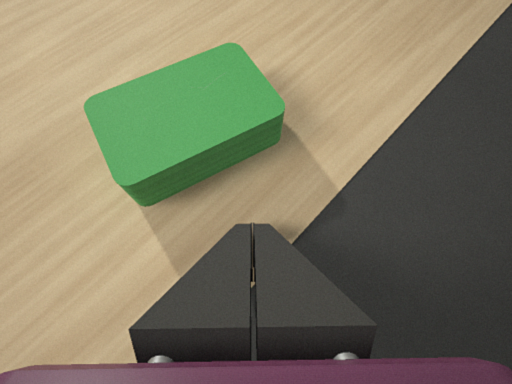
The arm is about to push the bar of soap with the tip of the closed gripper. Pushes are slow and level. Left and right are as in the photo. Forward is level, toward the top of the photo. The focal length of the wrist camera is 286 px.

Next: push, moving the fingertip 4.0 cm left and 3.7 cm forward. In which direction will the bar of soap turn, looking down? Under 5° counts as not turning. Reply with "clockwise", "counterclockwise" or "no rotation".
clockwise
